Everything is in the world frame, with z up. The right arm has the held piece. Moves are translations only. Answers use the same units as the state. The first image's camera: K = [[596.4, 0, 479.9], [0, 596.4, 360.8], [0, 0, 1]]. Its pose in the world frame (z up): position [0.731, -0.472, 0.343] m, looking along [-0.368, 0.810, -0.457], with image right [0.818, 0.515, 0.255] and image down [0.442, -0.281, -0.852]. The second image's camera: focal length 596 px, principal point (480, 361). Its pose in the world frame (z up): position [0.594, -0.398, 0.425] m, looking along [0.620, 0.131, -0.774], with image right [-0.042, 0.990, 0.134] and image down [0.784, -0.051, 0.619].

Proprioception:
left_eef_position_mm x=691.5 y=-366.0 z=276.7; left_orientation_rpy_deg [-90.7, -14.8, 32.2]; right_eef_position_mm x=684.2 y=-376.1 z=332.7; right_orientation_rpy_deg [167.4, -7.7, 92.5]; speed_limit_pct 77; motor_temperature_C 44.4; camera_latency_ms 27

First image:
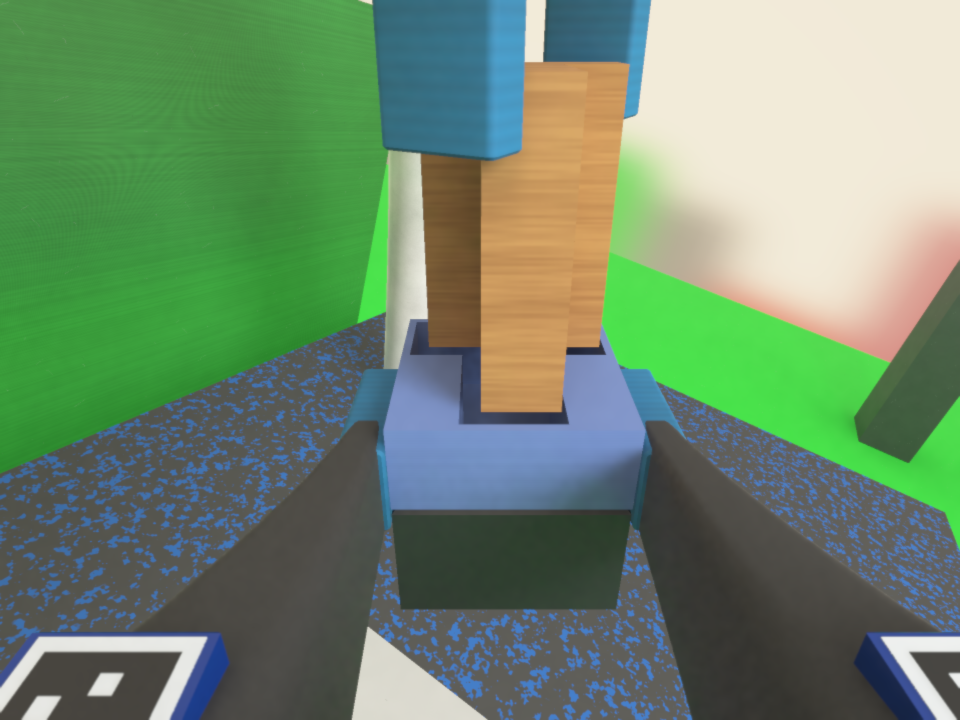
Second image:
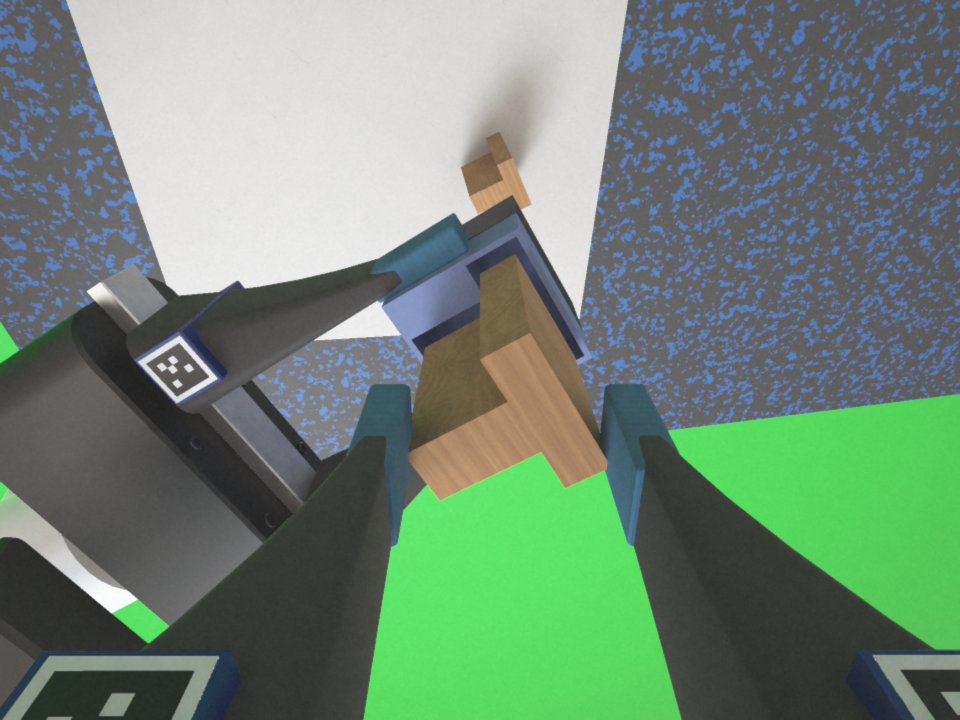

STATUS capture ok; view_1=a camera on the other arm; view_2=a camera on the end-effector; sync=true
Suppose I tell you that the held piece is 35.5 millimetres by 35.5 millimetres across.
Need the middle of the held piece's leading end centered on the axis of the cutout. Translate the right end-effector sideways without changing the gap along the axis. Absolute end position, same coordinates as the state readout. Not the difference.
x=683.1 y=-376.7 z=332.4
